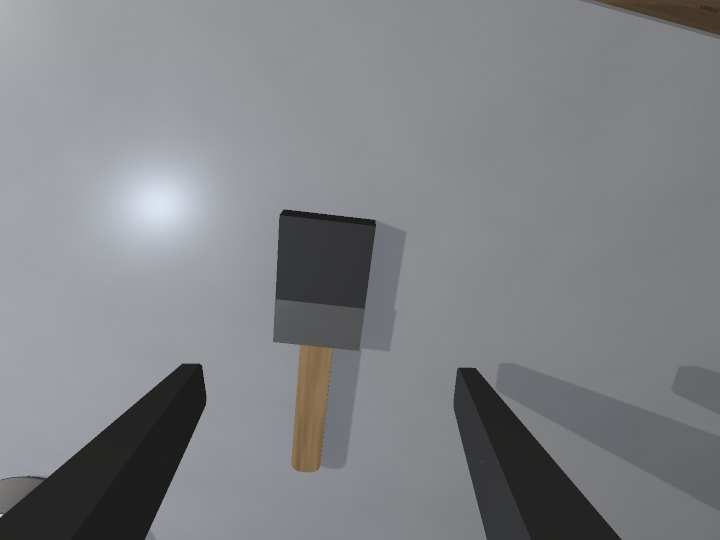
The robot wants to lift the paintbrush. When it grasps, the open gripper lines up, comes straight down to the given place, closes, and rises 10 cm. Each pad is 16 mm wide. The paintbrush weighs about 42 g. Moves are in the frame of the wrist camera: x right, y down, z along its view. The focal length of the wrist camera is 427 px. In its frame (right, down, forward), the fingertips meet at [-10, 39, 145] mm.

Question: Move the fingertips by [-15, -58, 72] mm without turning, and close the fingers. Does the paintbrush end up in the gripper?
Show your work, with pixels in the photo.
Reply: Open fingertips: [226, 230] and [393, 233]
Their height above the table: 6 mm
Way in: clear.
The fingers overlap it by 6 mm from their tips.
Width at the pads: 47 mm
Once gripped, the pads press on it head-on.
Weight: about 42 g
Center of mass: [318, 332], 59 mm horizontally from the middle of where it's gripped
The pads can hold that.
Answer: Yes.

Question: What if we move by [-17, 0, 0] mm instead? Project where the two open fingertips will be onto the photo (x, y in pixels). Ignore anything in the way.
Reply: [153, 383] and [404, 387]

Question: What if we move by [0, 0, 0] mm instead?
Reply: [204, 382] and [455, 386]
